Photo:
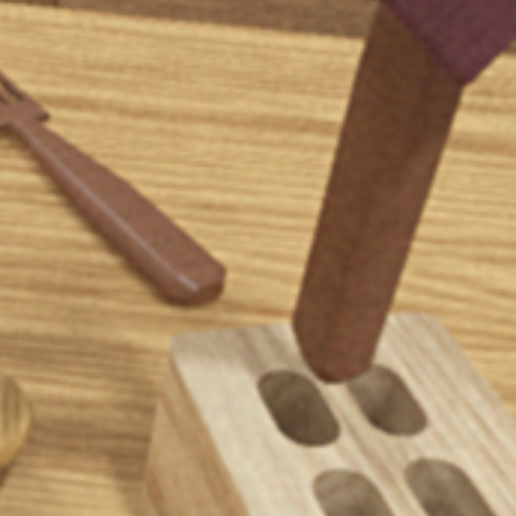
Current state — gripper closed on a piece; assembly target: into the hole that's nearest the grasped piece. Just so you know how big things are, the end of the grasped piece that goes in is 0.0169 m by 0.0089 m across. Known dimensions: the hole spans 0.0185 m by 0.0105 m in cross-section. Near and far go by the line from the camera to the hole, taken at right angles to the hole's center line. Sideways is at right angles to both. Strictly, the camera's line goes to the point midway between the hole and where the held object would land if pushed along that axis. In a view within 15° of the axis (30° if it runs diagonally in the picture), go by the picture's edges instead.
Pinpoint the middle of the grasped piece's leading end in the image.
(323, 364)

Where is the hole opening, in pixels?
(298, 407)

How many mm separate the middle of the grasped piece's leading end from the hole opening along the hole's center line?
8.3 mm

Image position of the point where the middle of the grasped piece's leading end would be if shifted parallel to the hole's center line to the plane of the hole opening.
(310, 405)

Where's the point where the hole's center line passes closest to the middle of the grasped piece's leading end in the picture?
(311, 366)

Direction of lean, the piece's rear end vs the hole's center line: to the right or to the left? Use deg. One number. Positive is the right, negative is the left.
-1

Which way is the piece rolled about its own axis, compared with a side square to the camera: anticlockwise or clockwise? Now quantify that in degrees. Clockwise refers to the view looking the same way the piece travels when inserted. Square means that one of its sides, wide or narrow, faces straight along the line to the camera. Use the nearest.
anticlockwise, 33°

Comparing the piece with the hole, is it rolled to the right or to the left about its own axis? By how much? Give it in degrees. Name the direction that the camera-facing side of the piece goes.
0°

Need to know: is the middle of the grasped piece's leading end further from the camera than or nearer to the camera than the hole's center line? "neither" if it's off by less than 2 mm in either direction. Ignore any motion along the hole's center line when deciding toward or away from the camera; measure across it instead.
neither

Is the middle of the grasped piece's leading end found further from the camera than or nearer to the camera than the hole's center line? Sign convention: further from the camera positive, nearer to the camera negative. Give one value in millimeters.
1.3

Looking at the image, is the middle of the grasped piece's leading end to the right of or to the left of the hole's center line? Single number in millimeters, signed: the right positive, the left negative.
1.7

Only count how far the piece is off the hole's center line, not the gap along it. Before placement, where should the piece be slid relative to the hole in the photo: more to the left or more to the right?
It should be slid more to the left.

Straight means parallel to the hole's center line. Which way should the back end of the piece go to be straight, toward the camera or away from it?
Toward the camera, by 2°.
